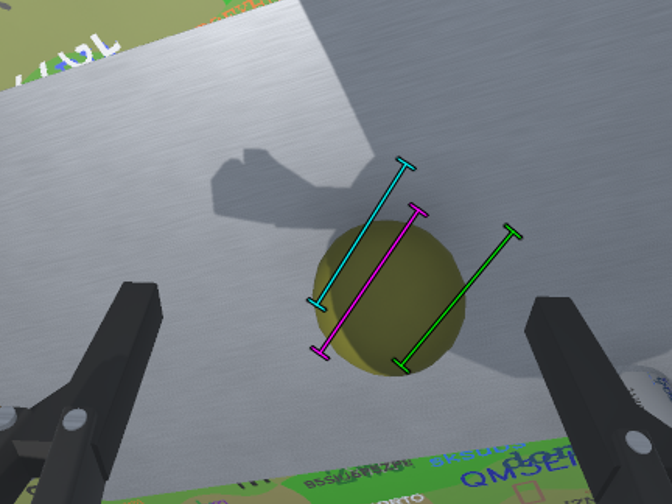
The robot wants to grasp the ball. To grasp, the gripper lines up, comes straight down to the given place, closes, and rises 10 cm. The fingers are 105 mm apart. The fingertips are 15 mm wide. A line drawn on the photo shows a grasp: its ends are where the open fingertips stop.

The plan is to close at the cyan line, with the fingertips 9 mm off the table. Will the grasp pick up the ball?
Yes
